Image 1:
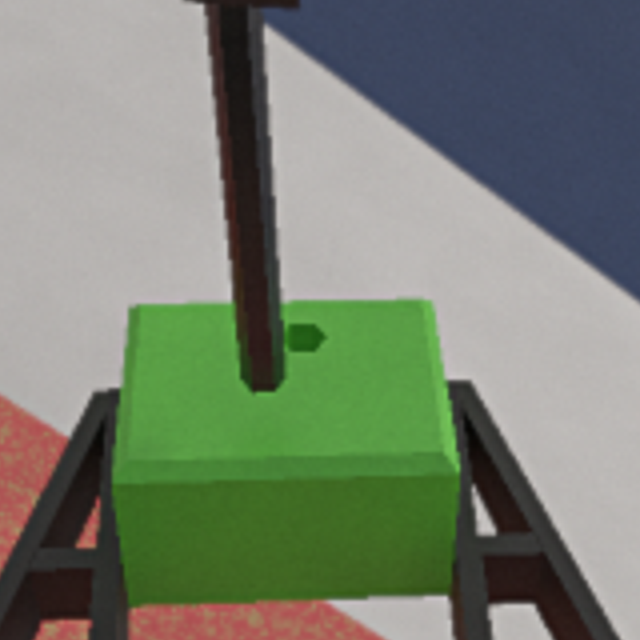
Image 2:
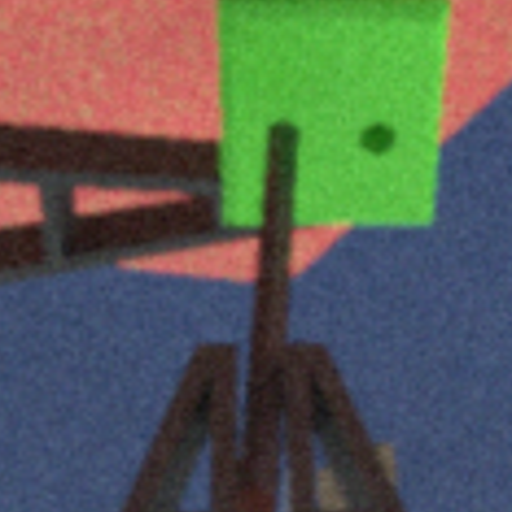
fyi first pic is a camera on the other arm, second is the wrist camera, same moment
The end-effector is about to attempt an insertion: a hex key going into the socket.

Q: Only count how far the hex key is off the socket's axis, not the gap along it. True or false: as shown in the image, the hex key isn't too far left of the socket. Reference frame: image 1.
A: False
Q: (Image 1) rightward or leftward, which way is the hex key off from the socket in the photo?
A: leftward
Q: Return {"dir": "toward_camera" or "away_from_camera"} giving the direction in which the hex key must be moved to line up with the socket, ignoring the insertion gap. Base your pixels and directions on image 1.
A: {"dir": "away_from_camera"}
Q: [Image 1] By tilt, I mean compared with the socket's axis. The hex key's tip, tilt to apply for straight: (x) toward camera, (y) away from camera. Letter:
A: x
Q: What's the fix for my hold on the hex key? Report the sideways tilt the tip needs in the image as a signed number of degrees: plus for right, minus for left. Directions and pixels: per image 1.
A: -2°
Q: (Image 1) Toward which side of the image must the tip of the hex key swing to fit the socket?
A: Left
